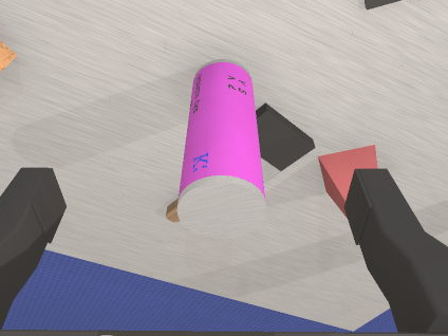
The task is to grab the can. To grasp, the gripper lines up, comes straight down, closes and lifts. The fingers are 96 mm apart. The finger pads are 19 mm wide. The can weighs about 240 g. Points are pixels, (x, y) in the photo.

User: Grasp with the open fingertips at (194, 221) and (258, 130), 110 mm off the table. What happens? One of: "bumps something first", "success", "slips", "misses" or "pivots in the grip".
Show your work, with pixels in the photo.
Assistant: Way in: clear.
The fingers overlap it by 24 mm from their tips.
Width at the pads: 52 mm
Once gripped, the pads press on it head-on.
Weight: about 240 g
Center of mass: (222, 135), 2 mm horizontally from the middle of where it's gripped
The pads can hold that.
Answer: success
